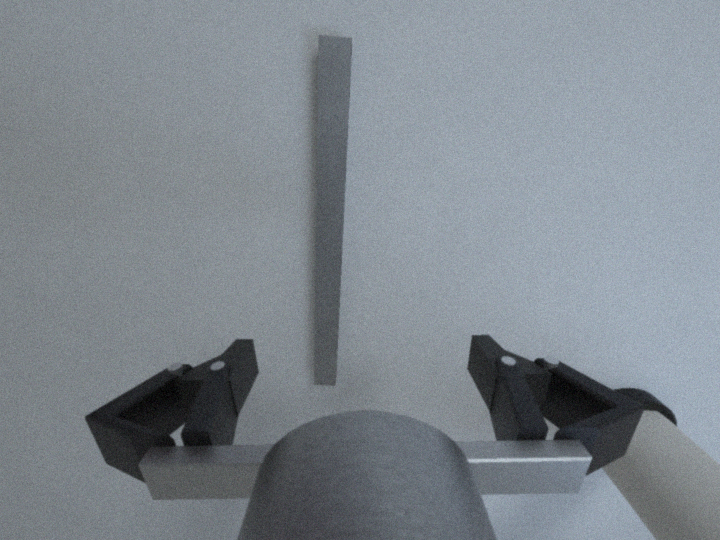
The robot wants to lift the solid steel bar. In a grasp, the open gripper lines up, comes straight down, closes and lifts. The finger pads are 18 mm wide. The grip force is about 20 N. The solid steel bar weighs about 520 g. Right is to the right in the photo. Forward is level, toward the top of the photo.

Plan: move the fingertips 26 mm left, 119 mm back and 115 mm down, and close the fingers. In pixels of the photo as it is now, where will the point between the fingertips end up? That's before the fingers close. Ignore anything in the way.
[333, 382]

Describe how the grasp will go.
It swings in the fingers, since they grip too far from its center of mass.
